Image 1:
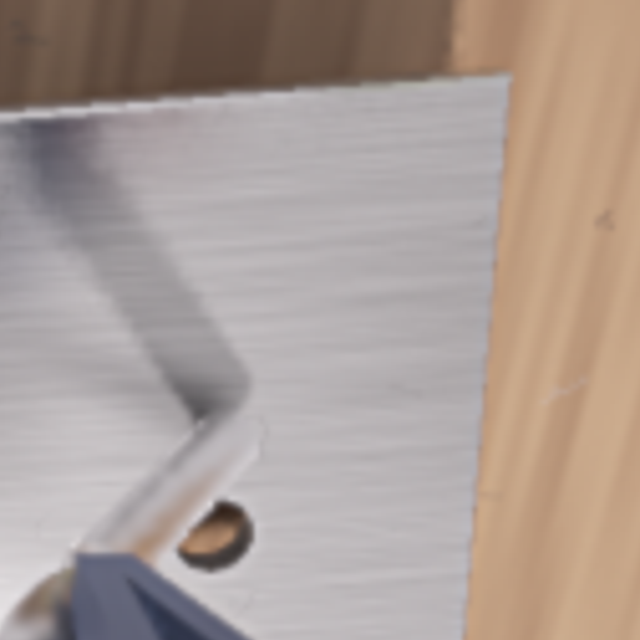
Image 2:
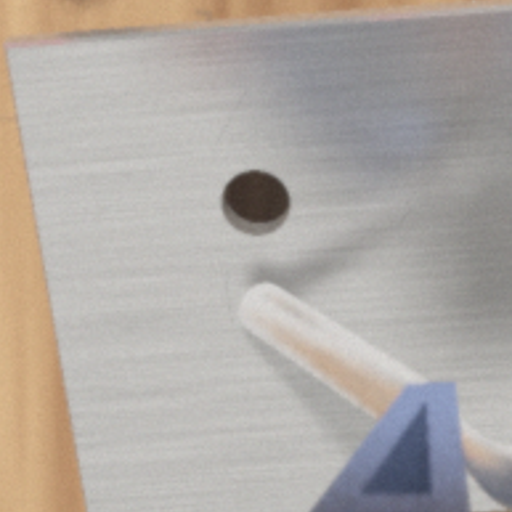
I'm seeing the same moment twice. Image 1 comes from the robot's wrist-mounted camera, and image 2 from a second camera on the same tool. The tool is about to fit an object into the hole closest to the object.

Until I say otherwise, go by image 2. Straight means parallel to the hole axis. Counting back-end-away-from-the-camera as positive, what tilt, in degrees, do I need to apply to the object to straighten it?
10 degrees
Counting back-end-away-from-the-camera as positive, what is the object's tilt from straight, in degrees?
-10 degrees
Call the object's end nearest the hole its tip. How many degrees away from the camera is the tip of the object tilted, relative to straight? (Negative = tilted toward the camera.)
10°
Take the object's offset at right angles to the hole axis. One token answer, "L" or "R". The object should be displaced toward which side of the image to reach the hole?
L
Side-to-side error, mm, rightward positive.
2 mm
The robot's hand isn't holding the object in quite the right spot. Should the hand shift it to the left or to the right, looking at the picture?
It should shift it to the left.
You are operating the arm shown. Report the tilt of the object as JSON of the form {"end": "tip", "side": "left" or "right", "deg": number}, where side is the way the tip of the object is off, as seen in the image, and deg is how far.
{"end": "tip", "side": "left", "deg": 32}
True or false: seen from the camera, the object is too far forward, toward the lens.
False
